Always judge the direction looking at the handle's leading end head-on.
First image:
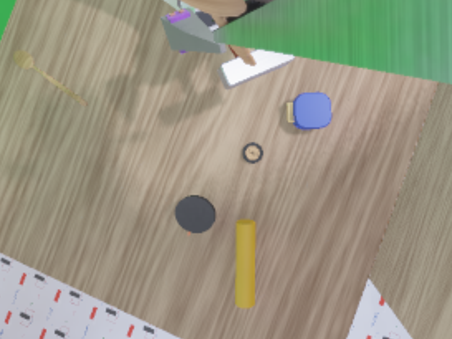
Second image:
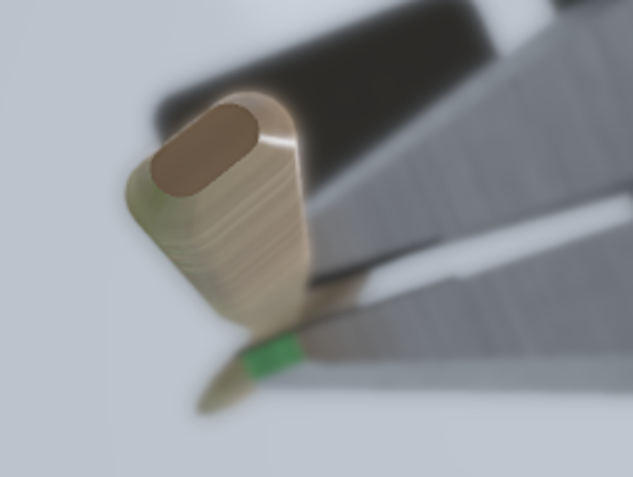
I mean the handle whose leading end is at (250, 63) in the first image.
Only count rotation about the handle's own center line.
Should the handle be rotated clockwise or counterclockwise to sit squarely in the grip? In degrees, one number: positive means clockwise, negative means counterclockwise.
19
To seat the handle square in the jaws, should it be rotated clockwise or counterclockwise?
clockwise
